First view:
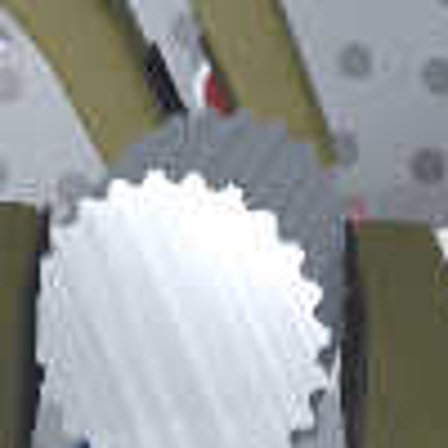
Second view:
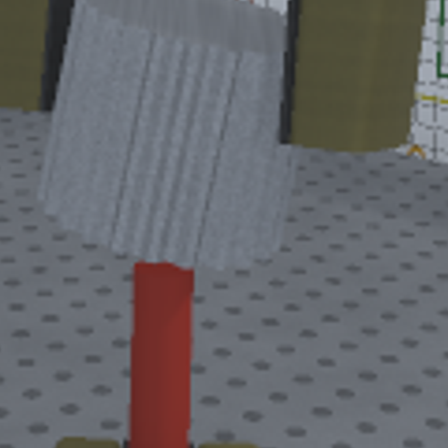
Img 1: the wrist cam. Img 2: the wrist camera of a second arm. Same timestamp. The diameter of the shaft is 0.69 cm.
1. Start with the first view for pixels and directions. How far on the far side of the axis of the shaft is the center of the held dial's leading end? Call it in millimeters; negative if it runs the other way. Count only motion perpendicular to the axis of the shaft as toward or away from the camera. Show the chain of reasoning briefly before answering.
The first view: leading end at (227,246), shaft at (231,248)
The second view: leading end at (158,214), shaft at (163,267)
Let g be the gap along the axis, d the offset away from the first view's camera, and s the offset to the right in the first view
s ≈ -0.4 mm
In the first view it looks -0.2 mm out along the axis: 0.33 g + 0.94 d = -0.2
In the second view it looks 5.7 mm out along the axis: 0.96 g + 0.25 d + 0.12 s = 5.7
Solving: g = 6.7 mm, d = -2.5 mm
Final answer: -2.5
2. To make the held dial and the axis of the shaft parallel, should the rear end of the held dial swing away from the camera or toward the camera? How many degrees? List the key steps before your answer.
Leading end at (227,246)
20 mm back along its center line: (184,317)
If it were straight, that would be at (228,326)
The difference has a component of 7.2 px toward the camera
At about 11.33 px/mm, that's 7.2 / 11.33 = 0.6 mm
Its rear end leans asin(0.6 / 20) = 2° that way, so its leading end points away from the camera
Final answer: away, 2 degrees
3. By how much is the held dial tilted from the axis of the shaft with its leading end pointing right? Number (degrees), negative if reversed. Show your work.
Leading end at (227,246)
20 mm back along its center line: (184,317)
If it were straight, that would be at (228,326)
The difference has a component of 44.4 px left
At about 10.95 px/mm, that's 44.4 / 10.95 = 4.1 mm
Its rear end leans asin(4.1 / 20) = 12° that way, so its leading end points right
Final answer: 12
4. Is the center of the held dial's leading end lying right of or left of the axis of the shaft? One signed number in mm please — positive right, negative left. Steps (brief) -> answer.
Leading end at (227,246), shaft at (231,248)
Gap along the axis ≈ 6.7 mm
Pushed straight on, it lands at (227,223)
Its miss has a component of 3.7 px left
Scale that way ≈ 9.42 px/mm
Offset = 3.7 / 9.42 = 0.4 mm
Final answer: -0.4
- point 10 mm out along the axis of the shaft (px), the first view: (231,284)
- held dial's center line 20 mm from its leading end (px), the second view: (194,46)
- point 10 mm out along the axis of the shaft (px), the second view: (166,180)
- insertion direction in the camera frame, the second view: [-0.03, 1.00, 0.01]
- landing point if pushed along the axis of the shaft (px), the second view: (157,273)
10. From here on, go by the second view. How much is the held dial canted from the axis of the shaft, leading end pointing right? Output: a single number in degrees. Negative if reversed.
-10
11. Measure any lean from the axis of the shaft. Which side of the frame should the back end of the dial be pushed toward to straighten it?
Left
